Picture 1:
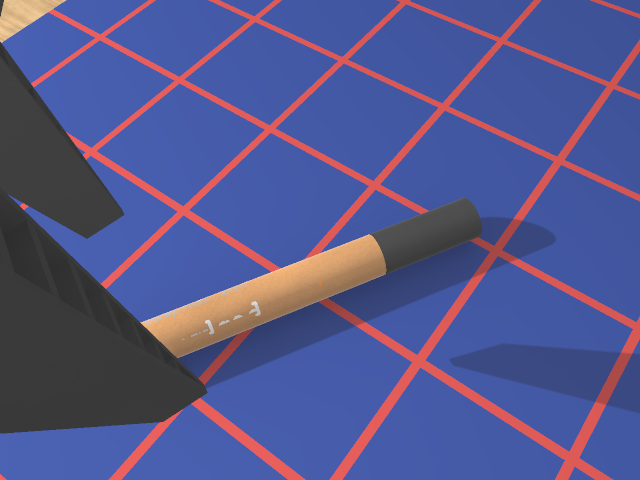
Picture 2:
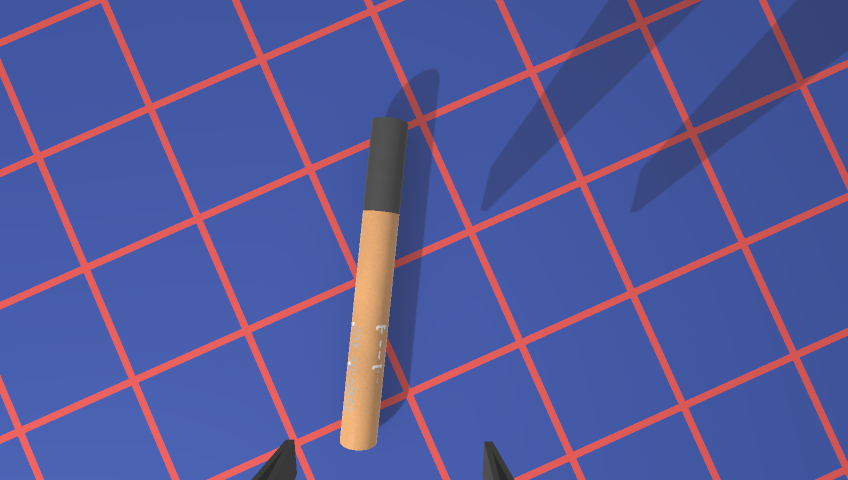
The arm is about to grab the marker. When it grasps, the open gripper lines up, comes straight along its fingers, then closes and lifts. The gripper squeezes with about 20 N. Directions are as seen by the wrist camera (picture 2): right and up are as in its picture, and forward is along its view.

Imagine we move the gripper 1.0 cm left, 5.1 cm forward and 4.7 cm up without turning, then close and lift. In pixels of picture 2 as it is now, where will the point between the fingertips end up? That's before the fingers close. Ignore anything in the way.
(375, 288)

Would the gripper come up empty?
No

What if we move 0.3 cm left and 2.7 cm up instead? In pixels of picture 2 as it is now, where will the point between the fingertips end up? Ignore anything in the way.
(381, 372)
